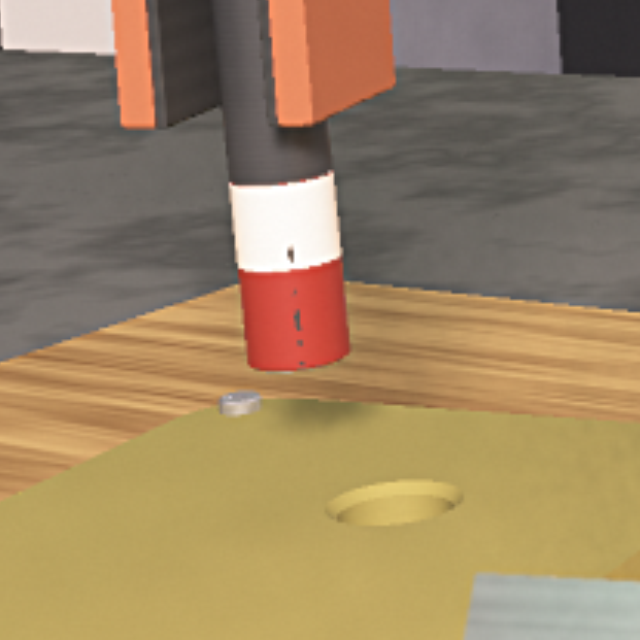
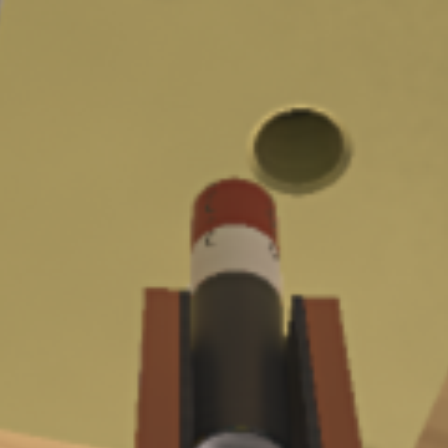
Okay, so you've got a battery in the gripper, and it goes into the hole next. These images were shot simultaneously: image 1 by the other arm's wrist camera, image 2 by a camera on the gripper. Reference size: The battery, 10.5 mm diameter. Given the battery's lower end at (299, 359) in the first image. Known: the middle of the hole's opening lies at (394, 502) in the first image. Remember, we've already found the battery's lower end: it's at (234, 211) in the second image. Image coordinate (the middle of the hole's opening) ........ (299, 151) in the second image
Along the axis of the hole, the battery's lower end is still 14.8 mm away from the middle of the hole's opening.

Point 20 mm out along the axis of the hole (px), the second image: (311, 239)
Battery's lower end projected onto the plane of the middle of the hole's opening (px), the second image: (230, 148)
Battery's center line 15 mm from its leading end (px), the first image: (285, 215)
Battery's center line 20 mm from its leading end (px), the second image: (235, 313)
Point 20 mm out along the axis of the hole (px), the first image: (380, 310)
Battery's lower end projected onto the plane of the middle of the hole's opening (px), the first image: (310, 501)
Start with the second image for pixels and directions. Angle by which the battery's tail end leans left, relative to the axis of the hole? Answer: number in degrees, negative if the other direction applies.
1
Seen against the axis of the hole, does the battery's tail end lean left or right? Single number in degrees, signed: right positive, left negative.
-1
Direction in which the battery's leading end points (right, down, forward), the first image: [0.09, 0.99, 0.08]
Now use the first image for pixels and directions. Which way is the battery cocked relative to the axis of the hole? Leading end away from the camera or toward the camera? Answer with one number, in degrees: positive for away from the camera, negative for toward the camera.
-1
